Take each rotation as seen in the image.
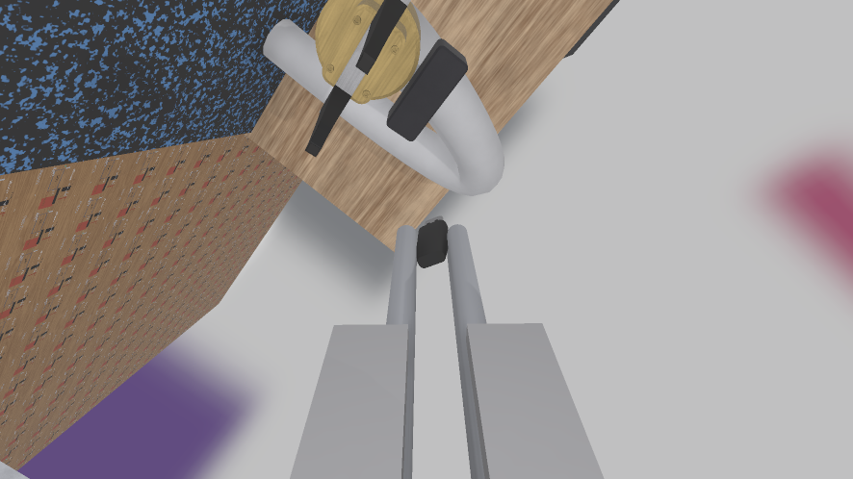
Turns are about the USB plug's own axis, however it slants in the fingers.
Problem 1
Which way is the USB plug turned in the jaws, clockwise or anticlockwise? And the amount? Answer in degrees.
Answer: Anticlockwise, 25°
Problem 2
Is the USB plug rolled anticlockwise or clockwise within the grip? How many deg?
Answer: Anticlockwise, 25°
